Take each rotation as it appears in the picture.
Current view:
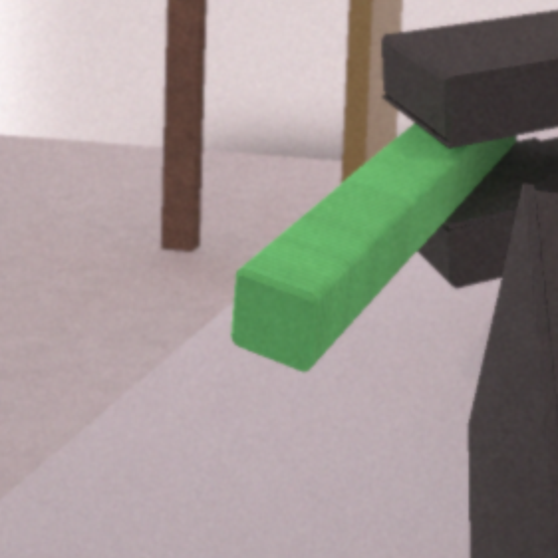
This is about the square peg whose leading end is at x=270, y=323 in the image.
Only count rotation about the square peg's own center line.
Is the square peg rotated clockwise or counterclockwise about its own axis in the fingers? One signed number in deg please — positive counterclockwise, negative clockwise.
-10
